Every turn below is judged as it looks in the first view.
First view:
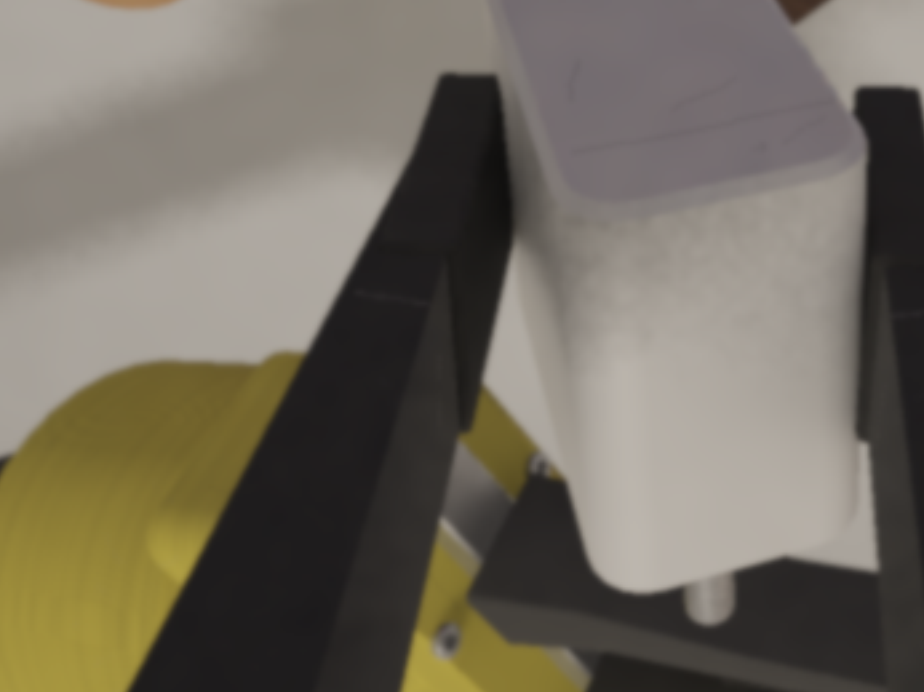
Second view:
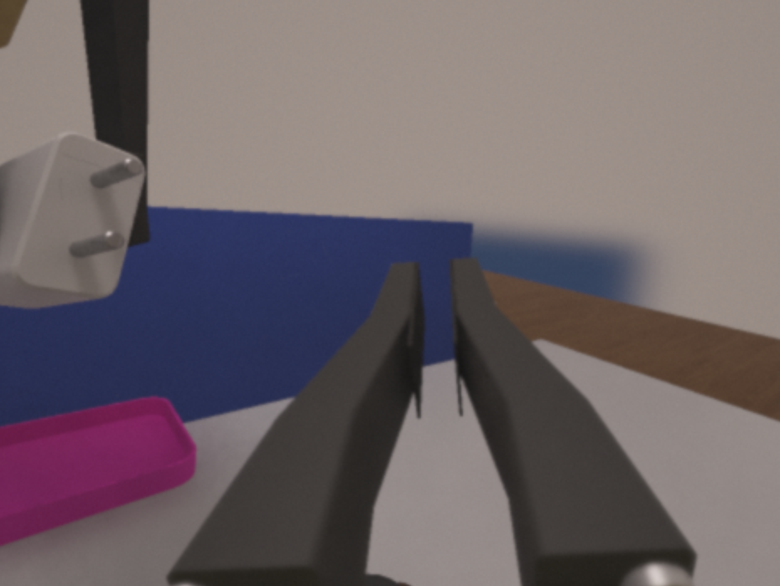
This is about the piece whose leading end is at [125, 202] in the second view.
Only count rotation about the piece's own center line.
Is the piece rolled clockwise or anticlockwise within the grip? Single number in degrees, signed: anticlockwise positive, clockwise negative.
18
